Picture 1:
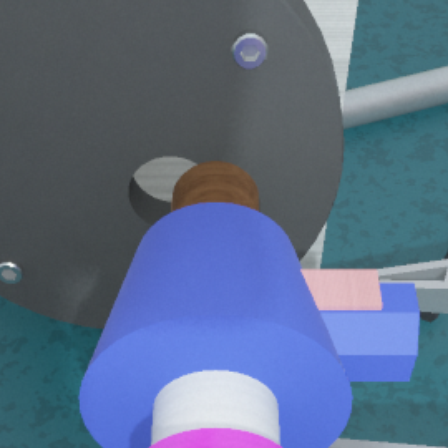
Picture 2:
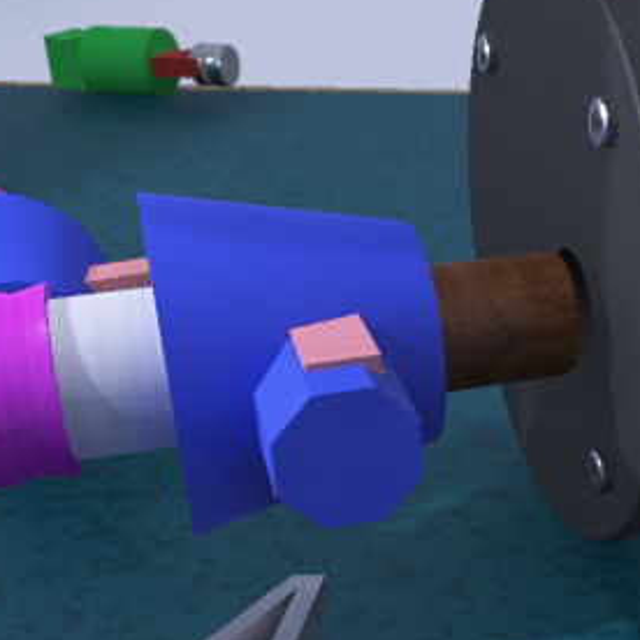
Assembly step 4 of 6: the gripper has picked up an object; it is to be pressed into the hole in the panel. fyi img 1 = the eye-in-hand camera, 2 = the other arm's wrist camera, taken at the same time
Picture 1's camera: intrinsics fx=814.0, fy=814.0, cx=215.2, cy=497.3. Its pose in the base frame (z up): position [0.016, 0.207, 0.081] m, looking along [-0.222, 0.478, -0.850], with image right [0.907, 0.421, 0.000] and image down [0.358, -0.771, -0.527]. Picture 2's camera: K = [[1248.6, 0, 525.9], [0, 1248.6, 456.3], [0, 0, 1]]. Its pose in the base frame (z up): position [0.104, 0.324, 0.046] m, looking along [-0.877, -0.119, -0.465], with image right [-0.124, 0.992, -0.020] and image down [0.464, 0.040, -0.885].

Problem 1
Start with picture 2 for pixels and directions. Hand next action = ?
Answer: Shift the object 8 mm away from the camera. Then guide it straight in.
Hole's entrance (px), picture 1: (172, 195)
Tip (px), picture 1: (215, 197)
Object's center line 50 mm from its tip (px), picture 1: (215, 442)
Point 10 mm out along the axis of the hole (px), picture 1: (170, 235)
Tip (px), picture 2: (560, 313)
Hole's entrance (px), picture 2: (571, 308)
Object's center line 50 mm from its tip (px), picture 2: (115, 373)
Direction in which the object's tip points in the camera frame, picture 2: [0.95, -0.16, 0.26]
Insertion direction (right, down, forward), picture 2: [0.95, -0.16, 0.26]
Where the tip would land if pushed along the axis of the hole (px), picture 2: (592, 308)
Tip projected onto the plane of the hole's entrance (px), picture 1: (215, 181)
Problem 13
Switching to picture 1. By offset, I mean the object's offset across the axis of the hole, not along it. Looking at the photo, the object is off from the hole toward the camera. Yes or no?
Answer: Yes
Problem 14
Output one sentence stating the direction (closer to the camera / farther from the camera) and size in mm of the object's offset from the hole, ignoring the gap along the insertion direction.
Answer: The object is 3 mm closer to the camera.
